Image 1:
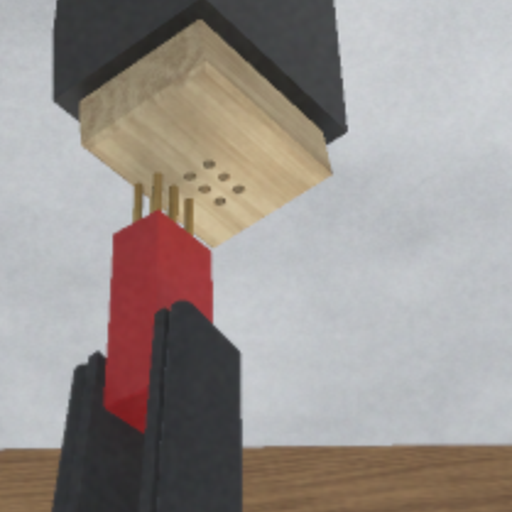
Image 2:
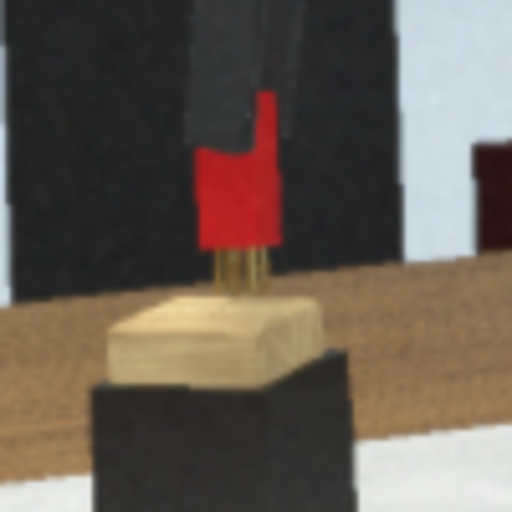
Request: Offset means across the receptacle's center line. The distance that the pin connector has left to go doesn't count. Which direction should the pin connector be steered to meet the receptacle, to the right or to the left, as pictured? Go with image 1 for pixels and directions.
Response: It should be steered to the right.
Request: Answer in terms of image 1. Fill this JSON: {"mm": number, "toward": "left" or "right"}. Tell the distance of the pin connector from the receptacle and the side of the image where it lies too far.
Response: {"mm": 7.3, "toward": "left"}
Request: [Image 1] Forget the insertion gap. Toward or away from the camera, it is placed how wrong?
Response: Too much toward the camera
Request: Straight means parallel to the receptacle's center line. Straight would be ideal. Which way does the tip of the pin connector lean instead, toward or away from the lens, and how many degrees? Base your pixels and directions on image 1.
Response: Toward the lens, 3°
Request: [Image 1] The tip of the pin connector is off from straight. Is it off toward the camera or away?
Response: toward
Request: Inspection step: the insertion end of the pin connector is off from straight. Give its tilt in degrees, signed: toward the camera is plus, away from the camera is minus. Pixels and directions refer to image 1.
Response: 3°
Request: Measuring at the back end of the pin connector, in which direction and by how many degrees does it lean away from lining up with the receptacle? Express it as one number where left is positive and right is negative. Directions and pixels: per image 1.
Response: +5°
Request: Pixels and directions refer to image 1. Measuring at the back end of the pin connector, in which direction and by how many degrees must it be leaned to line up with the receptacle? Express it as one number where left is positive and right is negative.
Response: -5°
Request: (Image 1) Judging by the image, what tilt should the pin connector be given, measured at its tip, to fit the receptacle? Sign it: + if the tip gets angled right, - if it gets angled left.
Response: -5°
